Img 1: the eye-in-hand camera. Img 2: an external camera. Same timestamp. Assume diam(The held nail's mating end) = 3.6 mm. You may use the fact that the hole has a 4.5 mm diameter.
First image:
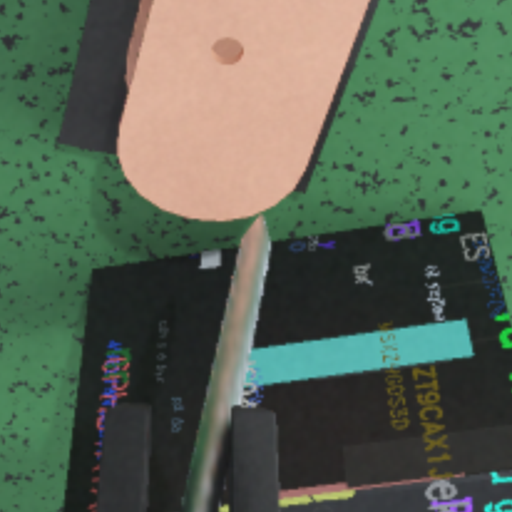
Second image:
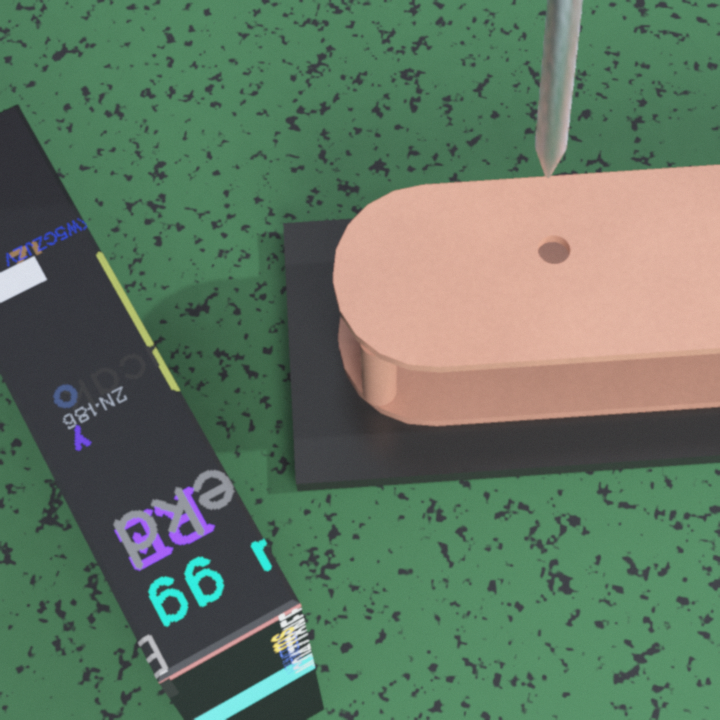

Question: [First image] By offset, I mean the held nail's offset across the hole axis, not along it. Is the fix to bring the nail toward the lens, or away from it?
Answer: Toward the lens, 5.5 mm.

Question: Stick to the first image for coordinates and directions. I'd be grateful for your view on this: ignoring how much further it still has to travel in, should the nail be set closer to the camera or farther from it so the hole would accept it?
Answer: closer

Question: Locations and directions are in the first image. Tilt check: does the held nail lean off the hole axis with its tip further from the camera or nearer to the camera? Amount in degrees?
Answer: 2 degrees further

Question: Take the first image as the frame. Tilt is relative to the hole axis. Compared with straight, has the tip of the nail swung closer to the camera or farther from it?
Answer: farther

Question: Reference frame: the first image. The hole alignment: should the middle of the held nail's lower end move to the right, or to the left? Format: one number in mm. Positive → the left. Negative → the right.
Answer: 4.0

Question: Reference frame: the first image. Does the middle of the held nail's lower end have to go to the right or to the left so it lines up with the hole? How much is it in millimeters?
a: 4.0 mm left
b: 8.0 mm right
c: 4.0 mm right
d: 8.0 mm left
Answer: a

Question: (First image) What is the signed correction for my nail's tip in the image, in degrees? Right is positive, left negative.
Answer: -9°

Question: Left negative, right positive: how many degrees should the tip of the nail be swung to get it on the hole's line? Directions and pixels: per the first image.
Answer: -9°
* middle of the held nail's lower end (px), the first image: (261, 216)
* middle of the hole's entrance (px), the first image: (227, 51)
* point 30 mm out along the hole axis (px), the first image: (228, 188)
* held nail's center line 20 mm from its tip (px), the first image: (238, 328)
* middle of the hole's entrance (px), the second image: (554, 249)
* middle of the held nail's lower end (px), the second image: (547, 176)
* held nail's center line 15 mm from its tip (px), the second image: (556, 88)
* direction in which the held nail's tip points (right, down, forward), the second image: [0.04, 0.55, 0.83]
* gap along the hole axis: 28.8 mm
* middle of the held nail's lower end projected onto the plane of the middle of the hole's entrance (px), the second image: (528, 286)
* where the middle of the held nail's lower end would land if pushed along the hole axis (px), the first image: (256, 83)
